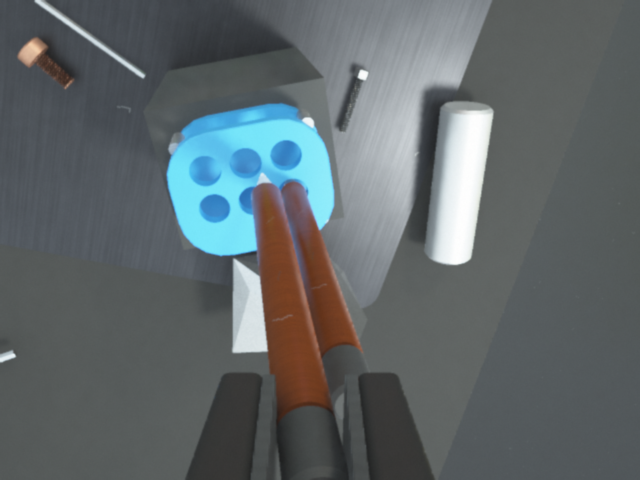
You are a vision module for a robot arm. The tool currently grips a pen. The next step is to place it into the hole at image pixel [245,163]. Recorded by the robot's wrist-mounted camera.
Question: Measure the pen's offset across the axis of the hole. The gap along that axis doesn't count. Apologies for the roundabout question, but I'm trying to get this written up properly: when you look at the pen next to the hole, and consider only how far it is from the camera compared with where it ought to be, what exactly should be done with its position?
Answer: Move it closer to the camera
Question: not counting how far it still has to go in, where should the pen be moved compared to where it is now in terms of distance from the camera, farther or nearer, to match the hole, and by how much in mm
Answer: nearer, 2.4 mm
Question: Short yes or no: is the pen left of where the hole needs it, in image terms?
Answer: No
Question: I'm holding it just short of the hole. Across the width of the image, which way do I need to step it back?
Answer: To the left.
